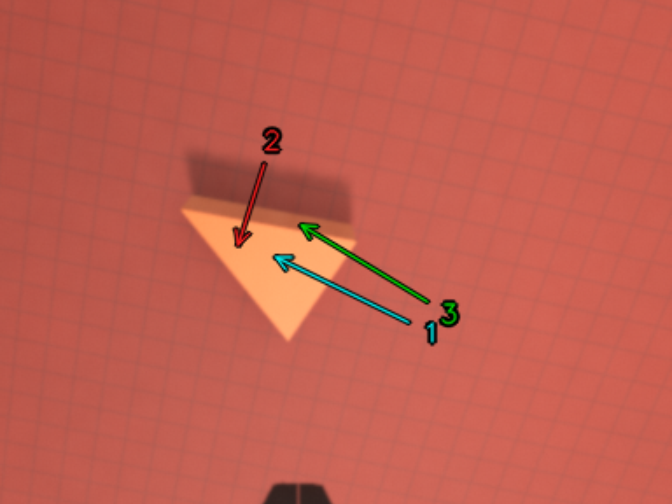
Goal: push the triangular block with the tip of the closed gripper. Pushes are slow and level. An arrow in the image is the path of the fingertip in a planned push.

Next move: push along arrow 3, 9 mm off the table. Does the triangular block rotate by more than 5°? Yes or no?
Yes
